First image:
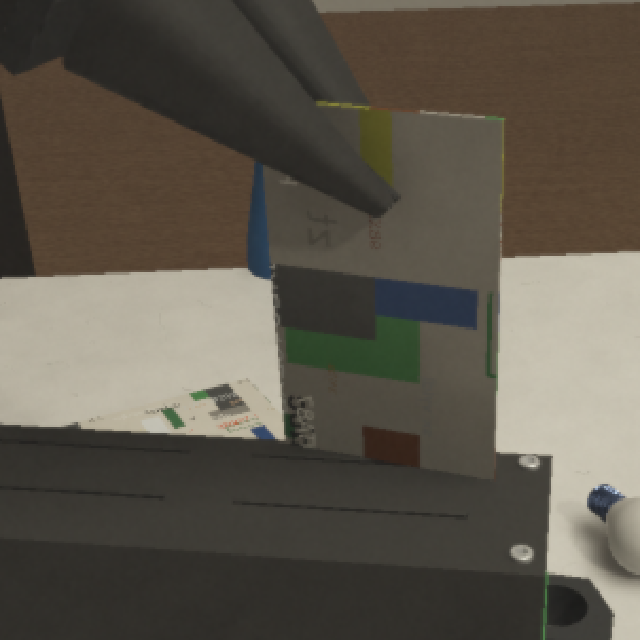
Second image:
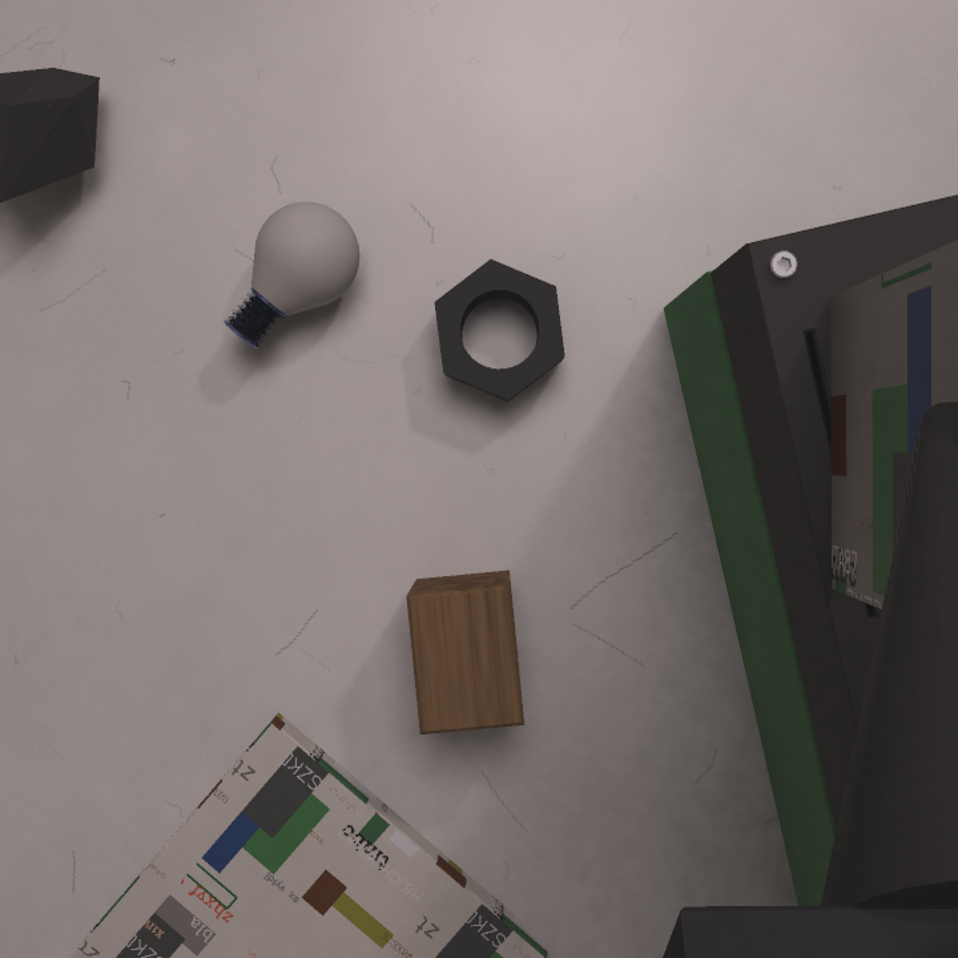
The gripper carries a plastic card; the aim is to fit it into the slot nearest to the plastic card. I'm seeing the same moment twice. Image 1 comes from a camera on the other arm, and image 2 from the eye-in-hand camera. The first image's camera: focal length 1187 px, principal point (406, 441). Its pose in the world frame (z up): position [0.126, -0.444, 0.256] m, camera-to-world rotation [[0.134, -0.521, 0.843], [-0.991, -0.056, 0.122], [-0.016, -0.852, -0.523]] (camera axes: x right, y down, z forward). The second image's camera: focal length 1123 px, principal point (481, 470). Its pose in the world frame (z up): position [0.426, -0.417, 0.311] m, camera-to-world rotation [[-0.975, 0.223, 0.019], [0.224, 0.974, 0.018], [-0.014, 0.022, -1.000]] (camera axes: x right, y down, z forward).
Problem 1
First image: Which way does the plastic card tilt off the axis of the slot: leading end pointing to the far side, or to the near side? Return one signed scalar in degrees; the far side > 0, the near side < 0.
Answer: 0
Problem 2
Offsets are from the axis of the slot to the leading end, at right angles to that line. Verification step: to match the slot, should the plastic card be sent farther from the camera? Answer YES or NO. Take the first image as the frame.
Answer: YES
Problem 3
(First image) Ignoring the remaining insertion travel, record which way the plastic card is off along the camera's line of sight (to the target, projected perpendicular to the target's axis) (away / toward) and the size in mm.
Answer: Toward, 1 mm
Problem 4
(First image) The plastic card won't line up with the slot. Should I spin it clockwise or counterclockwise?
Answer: Spin it 12° counterclockwise.
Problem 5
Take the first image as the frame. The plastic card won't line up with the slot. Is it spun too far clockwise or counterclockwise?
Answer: It's spun 12° too far clockwise.
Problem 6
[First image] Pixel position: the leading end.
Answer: (387, 461)
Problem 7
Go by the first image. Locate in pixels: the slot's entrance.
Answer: (362, 460)
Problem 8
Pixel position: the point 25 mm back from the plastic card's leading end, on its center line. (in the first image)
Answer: (384, 370)
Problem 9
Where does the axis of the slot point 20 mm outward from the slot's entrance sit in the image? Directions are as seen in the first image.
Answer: (359, 388)
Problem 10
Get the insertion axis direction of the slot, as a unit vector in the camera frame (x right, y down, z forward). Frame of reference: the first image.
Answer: [0.02, 0.85, 0.52]
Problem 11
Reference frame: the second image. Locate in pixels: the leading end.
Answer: (833, 443)
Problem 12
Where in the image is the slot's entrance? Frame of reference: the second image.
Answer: (841, 475)
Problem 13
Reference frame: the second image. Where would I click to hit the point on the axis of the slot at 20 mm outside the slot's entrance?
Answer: (877, 478)
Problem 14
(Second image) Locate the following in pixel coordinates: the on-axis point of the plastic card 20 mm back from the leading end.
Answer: (868, 442)
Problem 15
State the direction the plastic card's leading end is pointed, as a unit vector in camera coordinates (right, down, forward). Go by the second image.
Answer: [0.01, -0.02, 1.00]
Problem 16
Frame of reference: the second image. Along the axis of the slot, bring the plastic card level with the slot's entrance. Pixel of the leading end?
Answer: (833, 443)
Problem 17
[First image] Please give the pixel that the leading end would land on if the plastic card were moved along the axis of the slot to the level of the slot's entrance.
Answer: (387, 461)
